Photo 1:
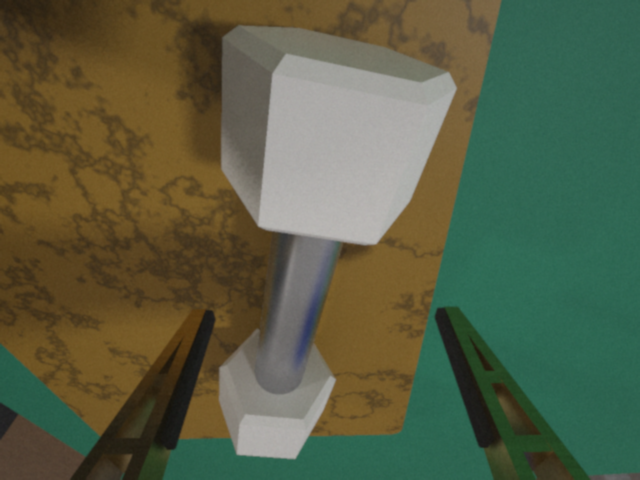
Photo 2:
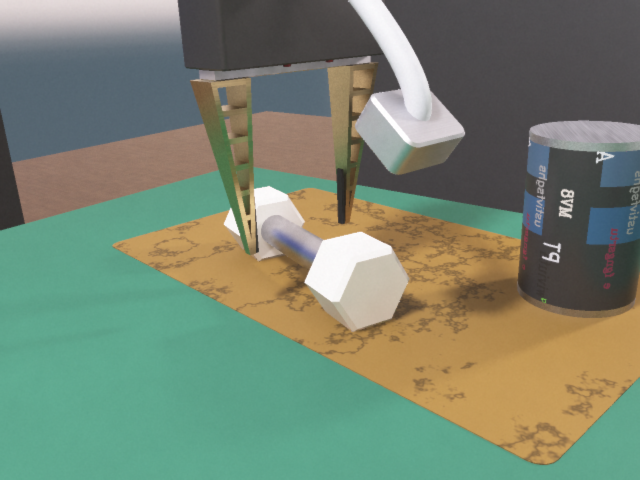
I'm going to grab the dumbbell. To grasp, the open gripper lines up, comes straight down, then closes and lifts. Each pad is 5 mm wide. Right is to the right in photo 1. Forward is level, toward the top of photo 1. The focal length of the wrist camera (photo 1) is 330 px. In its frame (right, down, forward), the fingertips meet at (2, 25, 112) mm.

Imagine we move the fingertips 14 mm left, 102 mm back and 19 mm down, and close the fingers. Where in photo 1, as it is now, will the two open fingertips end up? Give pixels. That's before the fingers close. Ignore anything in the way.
(233, 404) and (363, 403)

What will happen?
It slips out as the fingers close.

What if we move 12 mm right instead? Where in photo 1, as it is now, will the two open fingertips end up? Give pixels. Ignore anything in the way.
(250, 314) and (471, 311)

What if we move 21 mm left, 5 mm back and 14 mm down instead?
(171, 293) and (367, 290)
